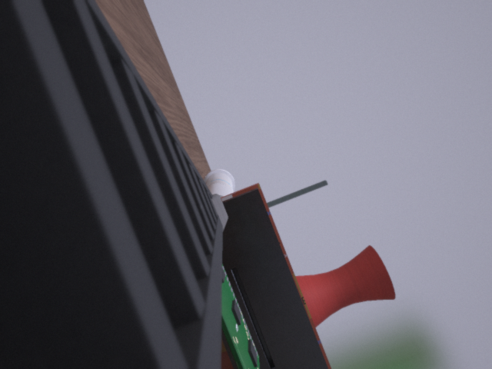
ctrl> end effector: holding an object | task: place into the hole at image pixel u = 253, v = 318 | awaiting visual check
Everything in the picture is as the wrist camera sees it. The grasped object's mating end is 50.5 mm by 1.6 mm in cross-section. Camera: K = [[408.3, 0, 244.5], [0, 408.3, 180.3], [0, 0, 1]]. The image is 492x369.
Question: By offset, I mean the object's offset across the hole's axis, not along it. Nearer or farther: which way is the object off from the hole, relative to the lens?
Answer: Nearer

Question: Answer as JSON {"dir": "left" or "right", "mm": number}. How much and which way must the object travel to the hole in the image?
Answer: {"dir": "right", "mm": 9}

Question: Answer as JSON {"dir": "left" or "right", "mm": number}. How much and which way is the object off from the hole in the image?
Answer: {"dir": "left", "mm": 9}

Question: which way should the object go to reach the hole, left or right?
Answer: right
